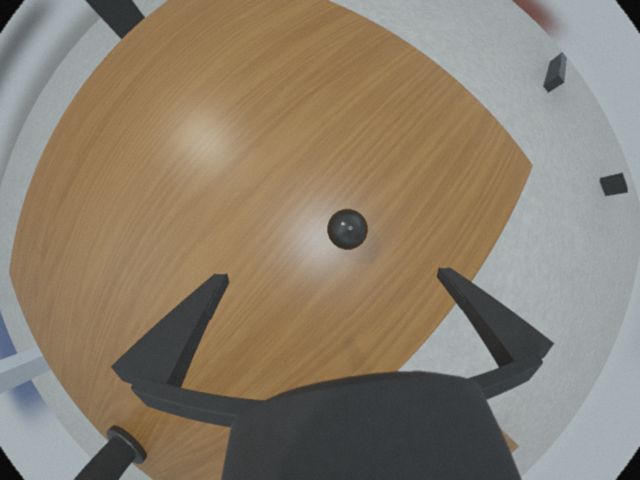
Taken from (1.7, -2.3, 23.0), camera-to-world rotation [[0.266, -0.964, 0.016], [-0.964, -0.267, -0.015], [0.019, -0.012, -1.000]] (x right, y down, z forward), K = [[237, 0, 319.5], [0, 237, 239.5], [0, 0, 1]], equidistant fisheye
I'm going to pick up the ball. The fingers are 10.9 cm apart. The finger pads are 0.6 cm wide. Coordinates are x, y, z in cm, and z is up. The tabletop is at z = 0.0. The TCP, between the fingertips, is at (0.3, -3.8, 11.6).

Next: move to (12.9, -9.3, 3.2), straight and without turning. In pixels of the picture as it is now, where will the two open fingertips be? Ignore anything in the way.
(362, 144) and (463, 154)

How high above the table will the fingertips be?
3.2 cm

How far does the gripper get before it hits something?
All the way

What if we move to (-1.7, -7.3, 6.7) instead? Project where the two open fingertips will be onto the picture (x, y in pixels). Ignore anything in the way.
(293, 308) and (436, 300)

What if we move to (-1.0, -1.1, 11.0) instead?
(187, 283) and (384, 283)

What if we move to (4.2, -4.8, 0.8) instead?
(289, 225) and (401, 223)

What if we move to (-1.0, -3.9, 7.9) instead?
(246, 289) and (408, 285)

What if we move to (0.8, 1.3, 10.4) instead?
(166, 242) and (348, 239)

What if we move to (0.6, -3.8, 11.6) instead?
(230, 272) and (438, 266)

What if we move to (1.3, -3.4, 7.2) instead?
(249, 253) and (406, 250)

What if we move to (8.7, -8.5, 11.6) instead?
(362, 146) and (513, 165)
